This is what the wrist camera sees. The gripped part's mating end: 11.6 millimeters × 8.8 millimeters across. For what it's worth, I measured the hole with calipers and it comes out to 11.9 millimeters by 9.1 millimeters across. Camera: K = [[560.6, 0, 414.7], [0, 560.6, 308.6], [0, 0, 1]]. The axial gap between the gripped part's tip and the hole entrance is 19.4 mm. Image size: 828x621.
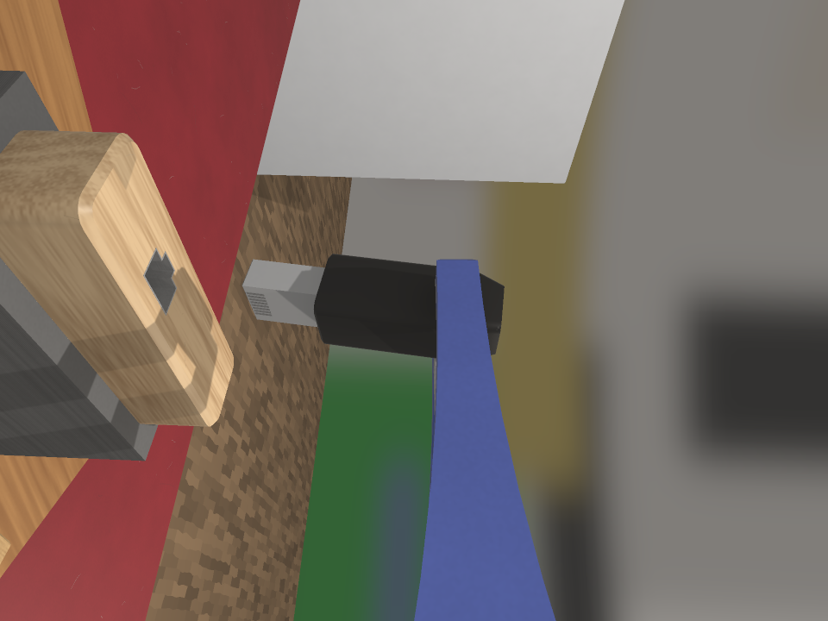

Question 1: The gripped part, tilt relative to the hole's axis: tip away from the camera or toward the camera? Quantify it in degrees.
4° away
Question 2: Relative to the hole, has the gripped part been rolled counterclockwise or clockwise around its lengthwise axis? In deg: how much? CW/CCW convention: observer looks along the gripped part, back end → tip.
4° counterclockwise
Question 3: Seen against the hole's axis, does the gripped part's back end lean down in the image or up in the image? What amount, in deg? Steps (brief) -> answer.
Tip at (254, 289)
30 mm back along its center line: (400, 308)
If it were straight, that would be at (401, 294)
The difference has a component of 13.0 px down in the image
At about 5.01 px/mm, that's 13.0 / 5.01 = 2.6 mm
Its back end leans asin(2.6 / 30) = 5° that way, so its tip points up in the image
=> 5° down
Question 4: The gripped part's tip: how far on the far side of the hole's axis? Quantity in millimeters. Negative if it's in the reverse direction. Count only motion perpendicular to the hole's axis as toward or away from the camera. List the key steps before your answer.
Tip at (254, 289), hole at (161, 282)
Gap along the axis ≈ 19.4 mm
Pushed straight in, it lands at (159, 286)
Its miss has a component of 1.6 px toward the camera
Scale that way ≈ 2.35 px/mm
Offset = 1.6 / 2.35 = 0.7 mm
=> -0.7
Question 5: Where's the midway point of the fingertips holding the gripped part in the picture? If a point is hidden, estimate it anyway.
(452, 301)
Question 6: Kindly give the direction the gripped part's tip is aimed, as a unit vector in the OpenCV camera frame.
[-0.99, -0.12, 0.09]
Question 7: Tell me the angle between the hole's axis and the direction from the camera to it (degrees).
64
